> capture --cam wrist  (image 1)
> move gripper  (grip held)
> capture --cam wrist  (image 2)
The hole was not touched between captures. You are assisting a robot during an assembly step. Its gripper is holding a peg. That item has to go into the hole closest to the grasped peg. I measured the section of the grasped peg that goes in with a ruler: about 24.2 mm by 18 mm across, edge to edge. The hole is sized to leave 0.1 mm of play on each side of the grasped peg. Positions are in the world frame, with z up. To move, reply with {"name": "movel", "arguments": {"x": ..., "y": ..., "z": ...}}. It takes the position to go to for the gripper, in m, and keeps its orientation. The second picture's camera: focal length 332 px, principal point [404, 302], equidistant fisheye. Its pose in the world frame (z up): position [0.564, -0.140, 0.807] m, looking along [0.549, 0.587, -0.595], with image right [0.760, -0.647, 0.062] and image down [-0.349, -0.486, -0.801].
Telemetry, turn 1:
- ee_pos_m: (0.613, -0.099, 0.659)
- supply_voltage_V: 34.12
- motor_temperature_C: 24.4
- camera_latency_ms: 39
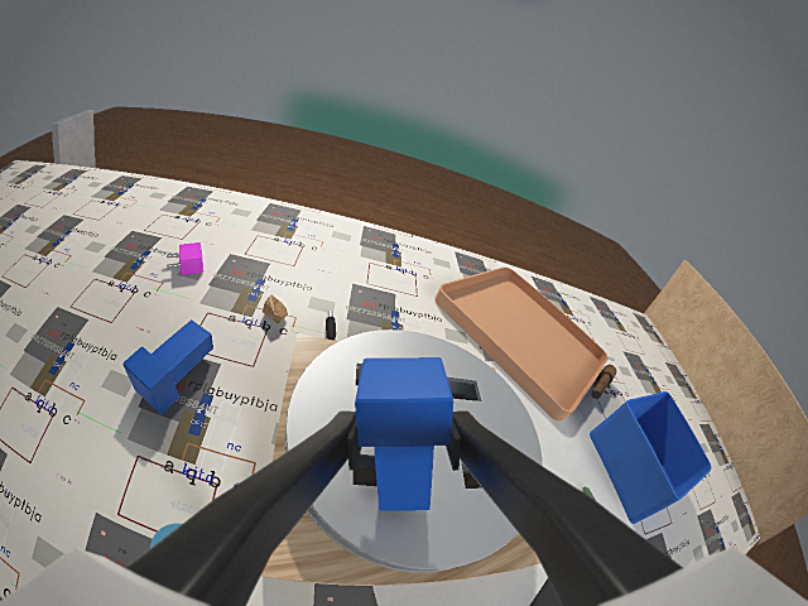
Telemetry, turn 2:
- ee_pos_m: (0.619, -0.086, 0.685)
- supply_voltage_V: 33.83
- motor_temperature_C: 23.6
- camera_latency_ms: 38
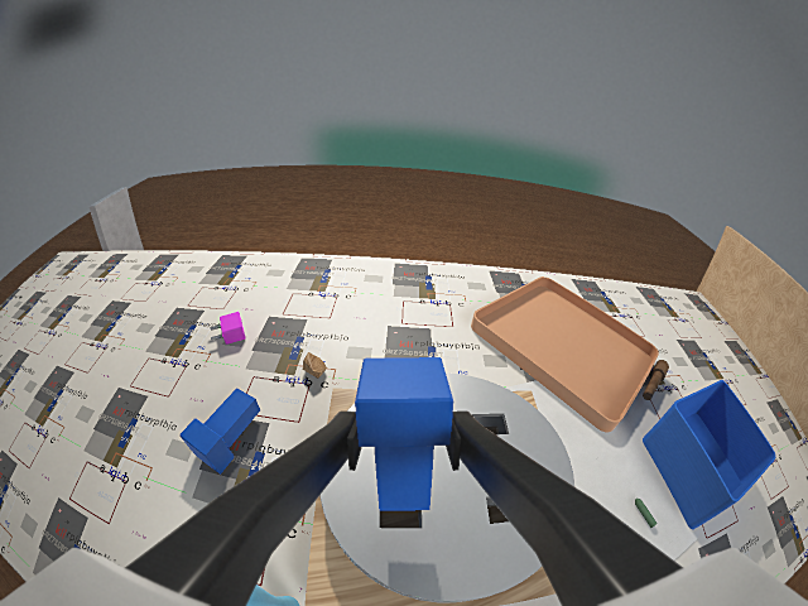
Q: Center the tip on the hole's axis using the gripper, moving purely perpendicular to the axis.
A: {"name": "movel", "arguments": {"x": 0.619, "y": -0.086, "z": 0.685}}

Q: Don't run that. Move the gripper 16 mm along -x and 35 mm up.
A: {"name": "movel", "arguments": {"x": 0.603, "y": -0.086, "z": 0.720}}

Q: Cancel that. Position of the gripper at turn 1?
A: (0.613, -0.099, 0.659)

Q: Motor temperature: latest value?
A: 23.6 C
